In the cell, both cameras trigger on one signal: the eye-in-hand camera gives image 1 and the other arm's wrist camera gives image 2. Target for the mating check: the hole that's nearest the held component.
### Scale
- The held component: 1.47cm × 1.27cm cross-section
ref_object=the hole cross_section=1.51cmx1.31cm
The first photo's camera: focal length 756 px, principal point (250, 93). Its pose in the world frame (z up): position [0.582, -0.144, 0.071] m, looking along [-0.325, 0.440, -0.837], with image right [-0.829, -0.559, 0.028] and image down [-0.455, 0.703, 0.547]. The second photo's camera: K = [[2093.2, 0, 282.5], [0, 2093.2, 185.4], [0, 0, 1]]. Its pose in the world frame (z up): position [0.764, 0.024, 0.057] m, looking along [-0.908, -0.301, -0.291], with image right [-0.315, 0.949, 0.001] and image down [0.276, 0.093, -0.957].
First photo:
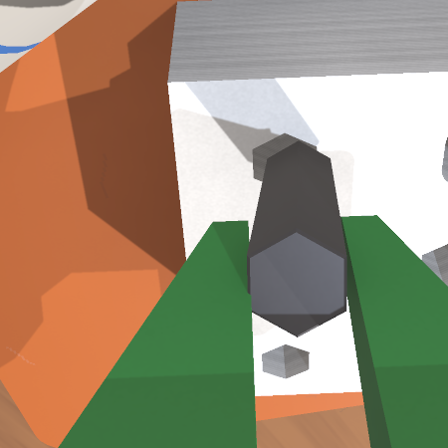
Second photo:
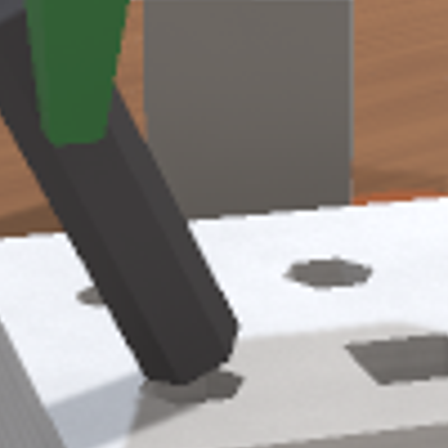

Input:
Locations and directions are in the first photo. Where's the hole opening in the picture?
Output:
(284, 162)
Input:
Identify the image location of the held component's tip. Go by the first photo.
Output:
(298, 175)
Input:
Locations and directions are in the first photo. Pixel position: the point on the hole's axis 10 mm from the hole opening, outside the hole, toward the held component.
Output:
(288, 194)
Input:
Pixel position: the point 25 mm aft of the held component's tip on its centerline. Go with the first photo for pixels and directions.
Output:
(298, 211)
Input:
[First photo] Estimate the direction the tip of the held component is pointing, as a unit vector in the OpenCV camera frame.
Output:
[0.07, -0.13, 0.99]
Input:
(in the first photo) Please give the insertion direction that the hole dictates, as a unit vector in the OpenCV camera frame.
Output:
[-0.03, -0.55, 0.84]
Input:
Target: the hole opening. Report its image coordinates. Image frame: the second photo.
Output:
(192, 384)
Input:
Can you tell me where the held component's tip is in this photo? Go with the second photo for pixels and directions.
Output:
(194, 354)
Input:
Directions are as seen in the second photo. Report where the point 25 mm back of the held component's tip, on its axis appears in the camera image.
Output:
(116, 208)
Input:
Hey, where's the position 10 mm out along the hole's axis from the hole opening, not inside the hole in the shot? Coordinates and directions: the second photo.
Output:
(191, 314)
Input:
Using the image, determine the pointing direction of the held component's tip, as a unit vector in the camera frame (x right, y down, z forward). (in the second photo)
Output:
[0.39, 0.80, 0.46]
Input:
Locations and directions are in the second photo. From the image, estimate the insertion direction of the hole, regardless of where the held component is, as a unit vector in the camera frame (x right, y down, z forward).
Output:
[0.00, 0.96, 0.29]
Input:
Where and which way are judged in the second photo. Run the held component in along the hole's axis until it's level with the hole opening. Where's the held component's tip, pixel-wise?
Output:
(194, 376)
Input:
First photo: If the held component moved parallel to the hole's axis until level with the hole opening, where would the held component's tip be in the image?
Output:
(297, 166)
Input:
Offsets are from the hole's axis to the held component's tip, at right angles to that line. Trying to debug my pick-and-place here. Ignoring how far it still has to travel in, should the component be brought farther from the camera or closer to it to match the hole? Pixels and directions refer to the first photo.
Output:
Closer
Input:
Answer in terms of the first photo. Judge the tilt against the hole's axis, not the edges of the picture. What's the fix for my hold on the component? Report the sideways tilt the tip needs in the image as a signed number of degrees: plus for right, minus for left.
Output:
-2°
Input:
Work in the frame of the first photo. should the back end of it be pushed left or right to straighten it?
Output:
right
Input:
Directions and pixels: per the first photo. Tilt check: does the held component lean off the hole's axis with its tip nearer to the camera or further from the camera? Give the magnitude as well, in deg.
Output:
26° further
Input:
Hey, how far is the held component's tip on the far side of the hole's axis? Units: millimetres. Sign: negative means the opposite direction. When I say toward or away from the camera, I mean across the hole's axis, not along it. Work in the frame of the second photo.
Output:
2.8
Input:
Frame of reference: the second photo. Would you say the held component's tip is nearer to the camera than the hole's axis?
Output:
no
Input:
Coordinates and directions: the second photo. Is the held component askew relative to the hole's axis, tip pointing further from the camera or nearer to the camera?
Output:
further
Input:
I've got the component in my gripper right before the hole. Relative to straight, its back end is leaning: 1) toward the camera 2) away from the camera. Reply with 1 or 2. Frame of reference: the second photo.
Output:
1
